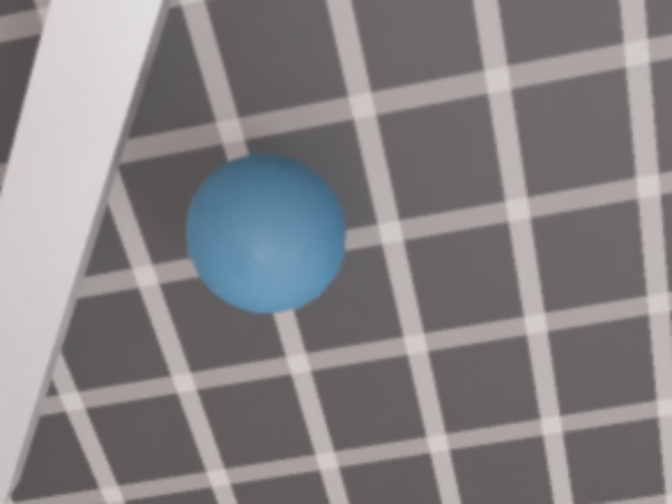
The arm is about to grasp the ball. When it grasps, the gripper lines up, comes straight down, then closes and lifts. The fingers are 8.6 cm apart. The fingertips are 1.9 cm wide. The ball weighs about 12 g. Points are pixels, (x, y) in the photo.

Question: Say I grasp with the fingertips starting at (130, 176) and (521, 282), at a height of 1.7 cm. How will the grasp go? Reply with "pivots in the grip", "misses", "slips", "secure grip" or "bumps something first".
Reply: secure grip
